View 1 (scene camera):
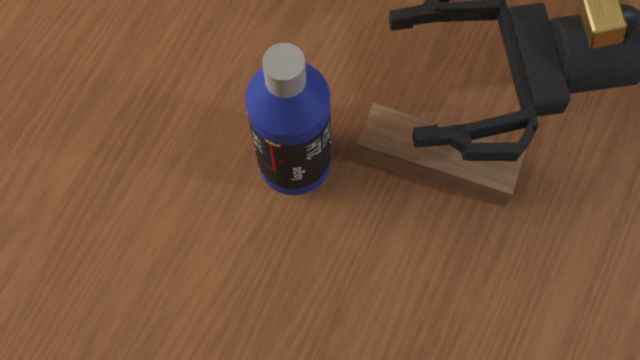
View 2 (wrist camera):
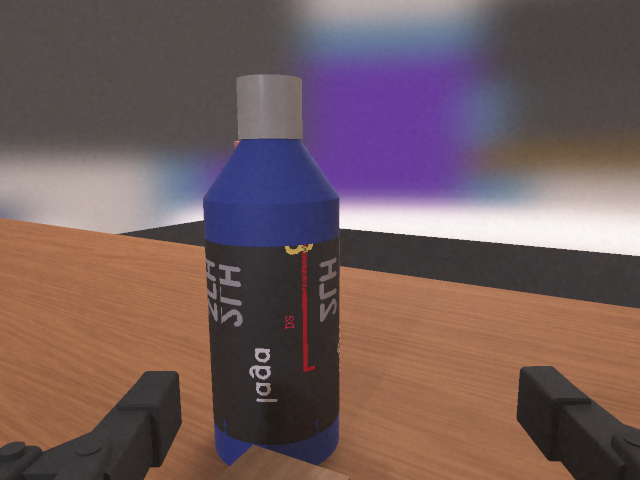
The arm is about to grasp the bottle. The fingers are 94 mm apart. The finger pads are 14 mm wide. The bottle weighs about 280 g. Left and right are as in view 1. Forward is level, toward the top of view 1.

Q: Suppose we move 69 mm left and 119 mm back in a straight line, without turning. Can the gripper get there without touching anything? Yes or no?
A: No
